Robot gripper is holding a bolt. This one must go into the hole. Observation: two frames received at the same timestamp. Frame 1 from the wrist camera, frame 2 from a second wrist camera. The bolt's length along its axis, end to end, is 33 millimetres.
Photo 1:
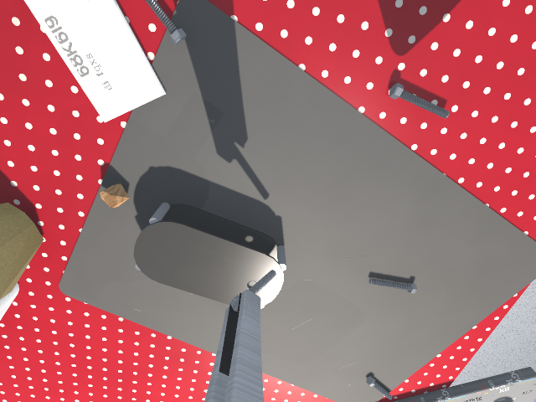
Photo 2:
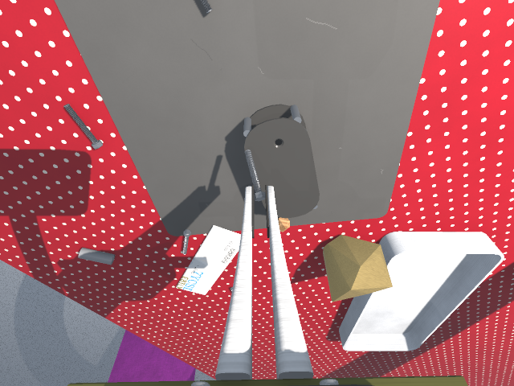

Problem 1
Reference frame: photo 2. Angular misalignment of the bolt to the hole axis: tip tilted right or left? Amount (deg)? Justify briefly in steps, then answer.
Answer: Tip at (247, 151)
30 mm back along its center line: (259, 195)
If it were straight, that would be at (246, 180)
The difference has a component of 11.0 px right
At about 1.77 px/mm, that's 11.0 / 1.77 = 6.2 mm
Its tail end leans asin(6.2 / 30) = 12° that way, so its tip points left
Answer: left, 12°
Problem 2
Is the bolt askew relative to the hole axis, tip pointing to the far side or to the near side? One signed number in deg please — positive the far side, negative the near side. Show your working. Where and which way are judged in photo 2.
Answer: If it were straight, the bolt would be seen about 31° from end-on
It's seen about 62° from end-on
Its tail end leans 62 - 31 = 31° to the far side, so its tip points to the near side
Answer: -31
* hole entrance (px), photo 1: (252, 285)
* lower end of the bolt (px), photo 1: (273, 272)
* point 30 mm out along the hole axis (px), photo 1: (249, 327)
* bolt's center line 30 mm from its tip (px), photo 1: (239, 303)
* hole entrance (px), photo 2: (278, 143)
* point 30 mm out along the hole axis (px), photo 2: (282, 170)
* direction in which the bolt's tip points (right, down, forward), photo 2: [-0.24, -0.91, 0.33]
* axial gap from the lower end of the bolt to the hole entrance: 8.4 mm
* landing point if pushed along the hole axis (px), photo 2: (247, 144)
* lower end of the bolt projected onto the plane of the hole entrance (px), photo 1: (273, 263)
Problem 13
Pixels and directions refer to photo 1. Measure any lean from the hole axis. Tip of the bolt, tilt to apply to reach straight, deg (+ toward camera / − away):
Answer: 8°
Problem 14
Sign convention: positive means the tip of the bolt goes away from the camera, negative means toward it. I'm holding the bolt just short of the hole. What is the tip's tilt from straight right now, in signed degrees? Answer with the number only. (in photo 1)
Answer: 8
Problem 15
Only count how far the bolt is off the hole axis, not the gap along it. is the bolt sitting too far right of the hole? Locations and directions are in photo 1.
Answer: yes
